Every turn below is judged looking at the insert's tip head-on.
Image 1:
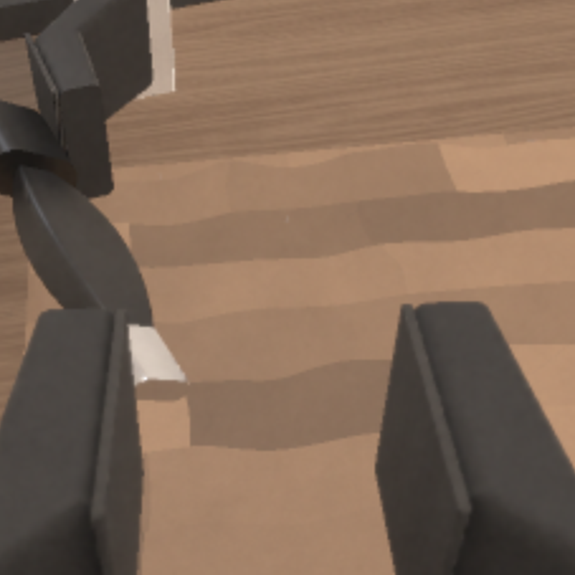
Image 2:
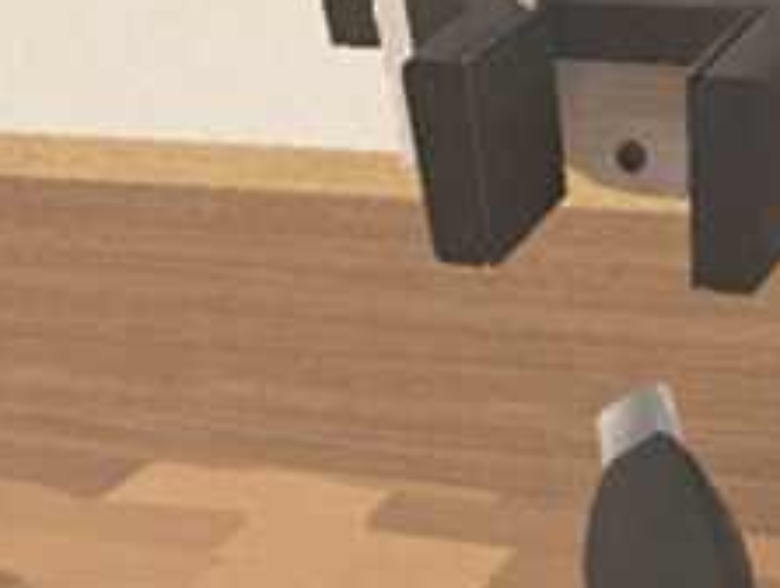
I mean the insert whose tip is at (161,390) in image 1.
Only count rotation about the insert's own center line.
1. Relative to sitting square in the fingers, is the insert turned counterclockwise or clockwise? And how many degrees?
31° clockwise
